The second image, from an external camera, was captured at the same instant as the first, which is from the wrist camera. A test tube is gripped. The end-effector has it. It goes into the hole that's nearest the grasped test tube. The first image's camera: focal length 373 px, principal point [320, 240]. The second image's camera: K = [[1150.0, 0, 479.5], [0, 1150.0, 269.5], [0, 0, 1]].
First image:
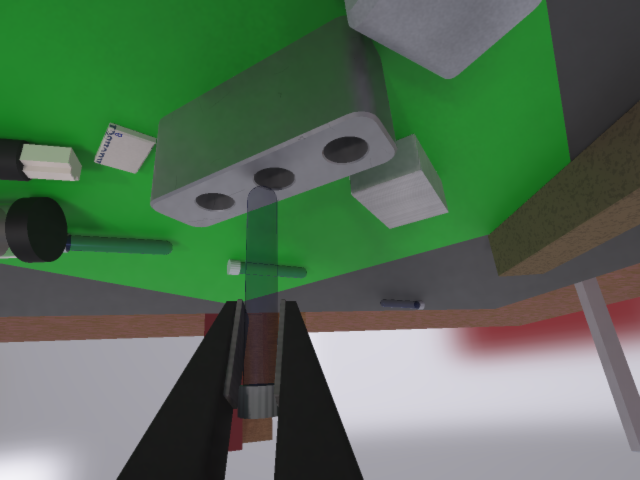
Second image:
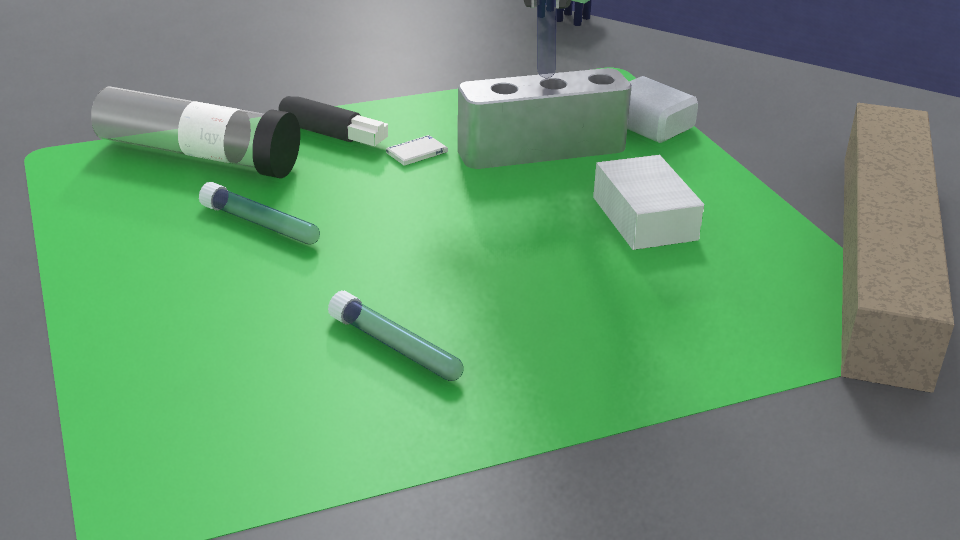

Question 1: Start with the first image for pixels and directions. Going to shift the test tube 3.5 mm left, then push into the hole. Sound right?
No. That move goes the wrong way. Swing the test tube's tail end 4.8° towards the camera, pivoting on its tip. Move the test tube 3.5 mm right. Then push it straight in.
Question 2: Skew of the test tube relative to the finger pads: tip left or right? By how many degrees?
left, 2.1°
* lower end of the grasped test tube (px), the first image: [262, 187]
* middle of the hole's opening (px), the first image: [274, 179]
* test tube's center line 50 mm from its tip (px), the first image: [260, 370]
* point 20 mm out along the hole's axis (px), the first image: [276, 242]
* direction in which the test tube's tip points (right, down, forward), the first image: [-0.04, -0.95, 0.30]
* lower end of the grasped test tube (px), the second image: [546, 77]
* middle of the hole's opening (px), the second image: [553, 83]
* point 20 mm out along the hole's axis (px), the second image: [556, 42]
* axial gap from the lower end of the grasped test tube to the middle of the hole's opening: 2.6 mm
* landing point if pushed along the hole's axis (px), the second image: [546, 82]
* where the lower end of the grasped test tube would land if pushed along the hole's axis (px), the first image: [262, 179]
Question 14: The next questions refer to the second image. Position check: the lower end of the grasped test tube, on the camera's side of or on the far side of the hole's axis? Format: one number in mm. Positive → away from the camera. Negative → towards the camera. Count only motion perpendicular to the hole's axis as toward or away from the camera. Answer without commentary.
1.0
